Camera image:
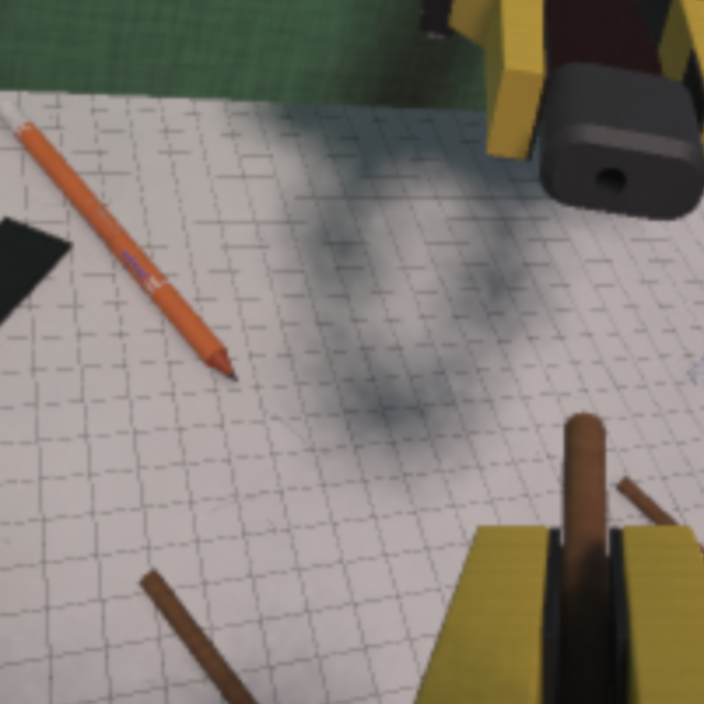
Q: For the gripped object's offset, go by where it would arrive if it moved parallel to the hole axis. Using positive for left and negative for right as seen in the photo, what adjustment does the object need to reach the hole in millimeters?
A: -6 mm
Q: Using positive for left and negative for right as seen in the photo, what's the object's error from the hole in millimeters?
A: +6 mm
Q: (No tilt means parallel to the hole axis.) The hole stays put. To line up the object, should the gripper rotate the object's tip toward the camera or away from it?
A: Rotate the tip 2.7° toward the camera.
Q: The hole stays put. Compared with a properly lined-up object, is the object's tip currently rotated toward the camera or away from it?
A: The tip is rotated 2.7° away from the camera.
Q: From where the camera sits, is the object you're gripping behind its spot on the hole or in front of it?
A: In front
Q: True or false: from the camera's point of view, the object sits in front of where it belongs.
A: True
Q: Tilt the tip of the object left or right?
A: Left
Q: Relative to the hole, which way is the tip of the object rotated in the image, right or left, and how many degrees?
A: Right, 1.8 degrees
